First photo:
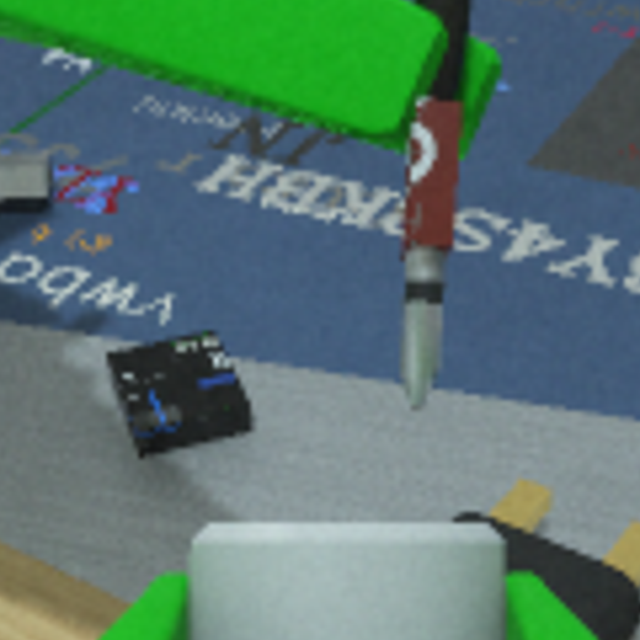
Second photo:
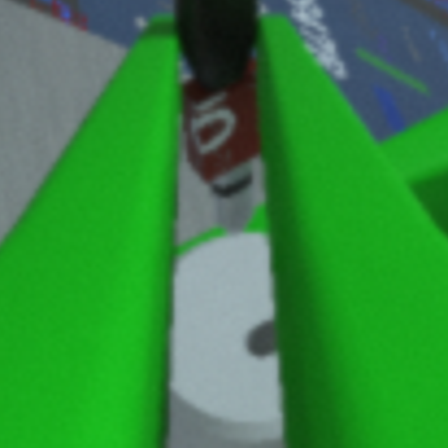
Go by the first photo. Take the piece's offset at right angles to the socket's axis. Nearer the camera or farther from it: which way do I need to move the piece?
Farther from it.
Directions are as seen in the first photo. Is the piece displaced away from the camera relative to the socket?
No
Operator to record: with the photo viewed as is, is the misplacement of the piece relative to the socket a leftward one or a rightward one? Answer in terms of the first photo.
Rightward
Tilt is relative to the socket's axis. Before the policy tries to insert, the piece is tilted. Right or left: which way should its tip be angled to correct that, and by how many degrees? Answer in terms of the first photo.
Right, 4 degrees
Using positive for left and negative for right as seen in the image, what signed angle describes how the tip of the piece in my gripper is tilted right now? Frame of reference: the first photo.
4°
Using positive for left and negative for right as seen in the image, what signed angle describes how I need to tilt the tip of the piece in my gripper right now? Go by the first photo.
-4°
